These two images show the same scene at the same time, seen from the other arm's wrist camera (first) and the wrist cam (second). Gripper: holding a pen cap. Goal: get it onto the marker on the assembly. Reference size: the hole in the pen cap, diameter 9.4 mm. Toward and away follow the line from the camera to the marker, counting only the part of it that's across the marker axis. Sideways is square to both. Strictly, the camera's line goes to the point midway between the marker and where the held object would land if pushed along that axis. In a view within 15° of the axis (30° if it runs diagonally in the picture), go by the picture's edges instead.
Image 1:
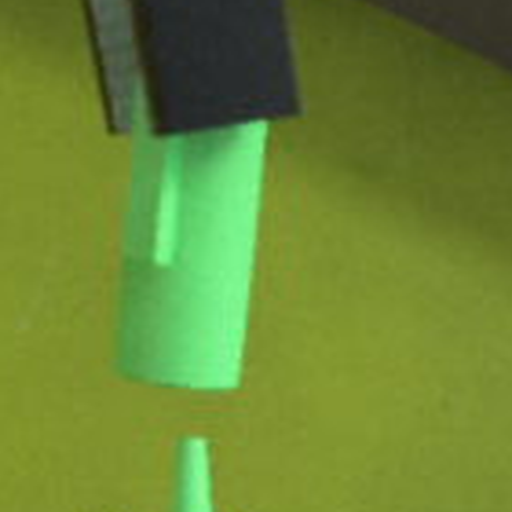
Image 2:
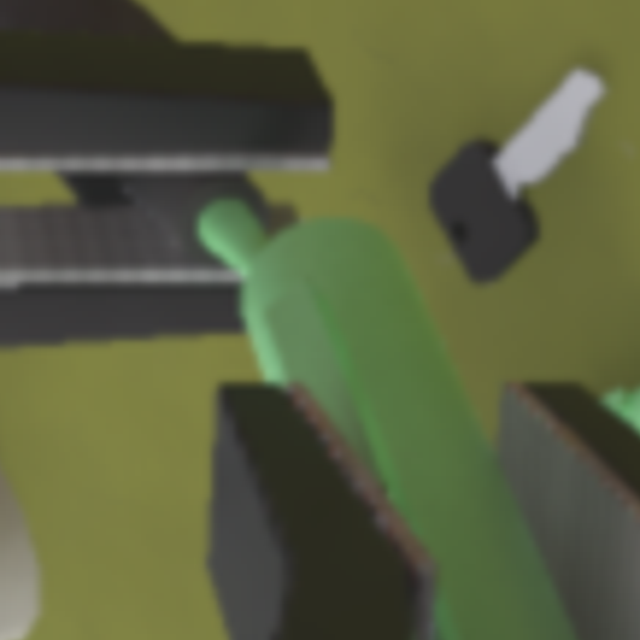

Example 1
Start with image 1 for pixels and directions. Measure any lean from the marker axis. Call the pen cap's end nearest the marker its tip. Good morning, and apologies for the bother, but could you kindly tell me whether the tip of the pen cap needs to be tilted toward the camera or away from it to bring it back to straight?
Toward
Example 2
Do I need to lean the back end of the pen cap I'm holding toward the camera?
No.
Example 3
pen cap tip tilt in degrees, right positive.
-6.7
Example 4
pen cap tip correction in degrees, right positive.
6.7
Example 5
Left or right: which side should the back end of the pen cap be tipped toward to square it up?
Left
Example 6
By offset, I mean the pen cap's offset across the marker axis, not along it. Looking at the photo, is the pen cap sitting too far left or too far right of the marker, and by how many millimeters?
Too far left, 1.6 mm
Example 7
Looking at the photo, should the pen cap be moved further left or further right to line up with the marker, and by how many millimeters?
Further right, 1.6 mm
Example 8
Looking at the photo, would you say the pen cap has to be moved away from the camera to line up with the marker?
No
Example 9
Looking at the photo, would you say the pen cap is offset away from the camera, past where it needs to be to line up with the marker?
Yes
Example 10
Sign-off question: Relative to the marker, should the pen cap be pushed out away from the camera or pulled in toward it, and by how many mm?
In toward the camera, 1.4 mm
